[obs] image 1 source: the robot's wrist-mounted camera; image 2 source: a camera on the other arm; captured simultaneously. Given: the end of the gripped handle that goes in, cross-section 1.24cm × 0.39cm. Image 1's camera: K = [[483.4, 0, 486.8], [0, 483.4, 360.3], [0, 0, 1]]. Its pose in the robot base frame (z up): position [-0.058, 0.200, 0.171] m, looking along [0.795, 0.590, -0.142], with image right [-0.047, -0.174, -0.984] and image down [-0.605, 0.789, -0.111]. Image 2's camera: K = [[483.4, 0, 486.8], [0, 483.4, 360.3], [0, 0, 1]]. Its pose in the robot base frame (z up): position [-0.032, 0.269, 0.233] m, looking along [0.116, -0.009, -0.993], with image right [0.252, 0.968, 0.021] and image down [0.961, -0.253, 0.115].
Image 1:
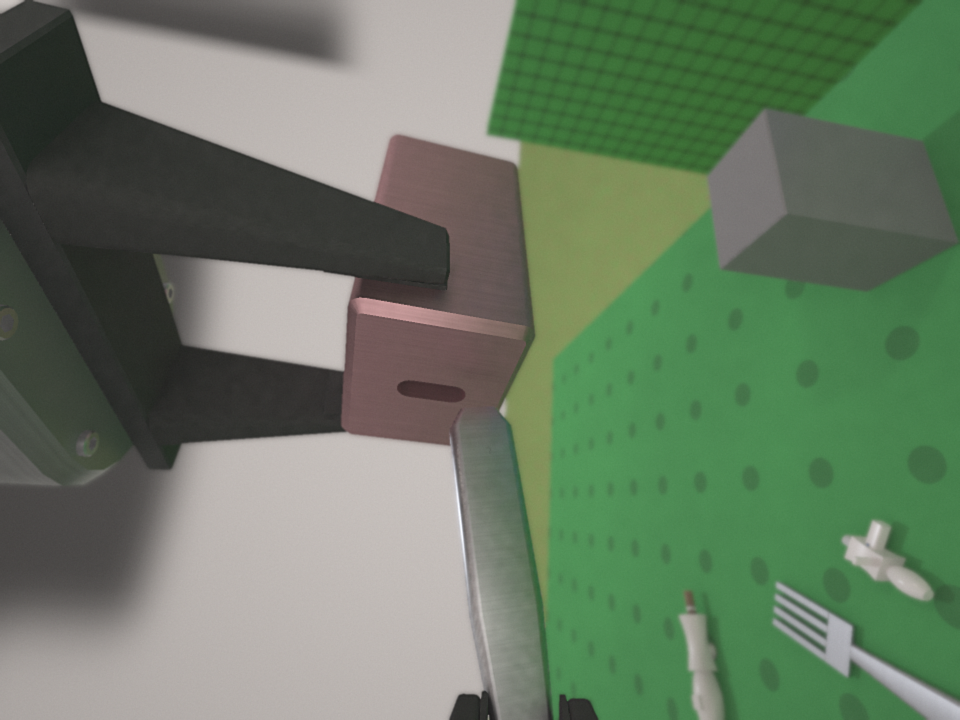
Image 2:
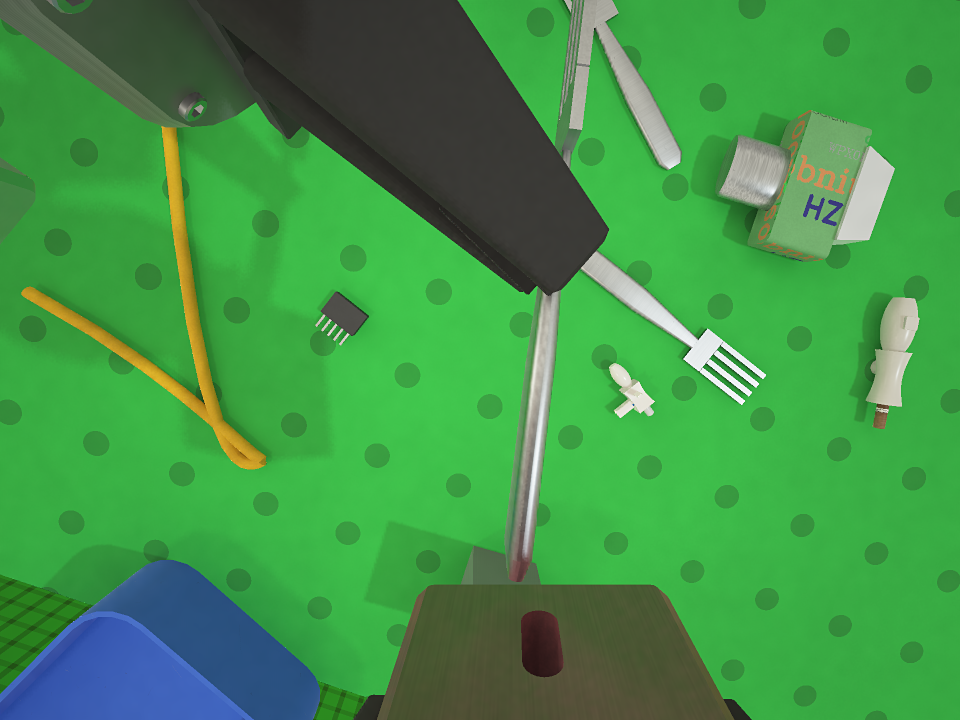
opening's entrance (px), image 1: [431, 391]
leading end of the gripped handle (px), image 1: [478, 409]
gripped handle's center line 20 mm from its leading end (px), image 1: [492, 513]
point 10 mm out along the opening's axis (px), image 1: [428, 433]
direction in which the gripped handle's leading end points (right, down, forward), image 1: [-0.14, -0.86, 0.48]
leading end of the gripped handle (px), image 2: [514, 572]
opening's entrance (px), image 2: [541, 640]
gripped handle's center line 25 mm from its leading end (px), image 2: [532, 420]
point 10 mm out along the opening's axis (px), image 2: [539, 576]
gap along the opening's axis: 5.4 mm
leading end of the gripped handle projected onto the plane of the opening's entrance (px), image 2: [515, 603]
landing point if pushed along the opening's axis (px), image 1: [478, 387]
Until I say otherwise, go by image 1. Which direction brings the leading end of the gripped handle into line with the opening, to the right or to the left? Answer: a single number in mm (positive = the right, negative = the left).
-9.4
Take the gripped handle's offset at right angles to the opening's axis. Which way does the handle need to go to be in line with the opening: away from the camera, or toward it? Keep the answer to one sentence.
It needs to go away from the camera.
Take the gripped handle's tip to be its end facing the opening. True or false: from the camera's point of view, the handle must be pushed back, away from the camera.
True
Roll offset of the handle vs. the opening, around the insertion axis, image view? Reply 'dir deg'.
ccw 4
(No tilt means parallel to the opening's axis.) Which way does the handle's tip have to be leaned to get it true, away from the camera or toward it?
Away
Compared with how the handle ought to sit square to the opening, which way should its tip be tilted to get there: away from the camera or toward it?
Away from the camera
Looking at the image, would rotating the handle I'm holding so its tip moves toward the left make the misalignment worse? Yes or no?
Yes
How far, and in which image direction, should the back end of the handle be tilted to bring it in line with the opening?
8° to the left
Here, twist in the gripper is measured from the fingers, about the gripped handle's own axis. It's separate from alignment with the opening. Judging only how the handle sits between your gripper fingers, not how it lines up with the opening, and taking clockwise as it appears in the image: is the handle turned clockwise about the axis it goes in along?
Yes
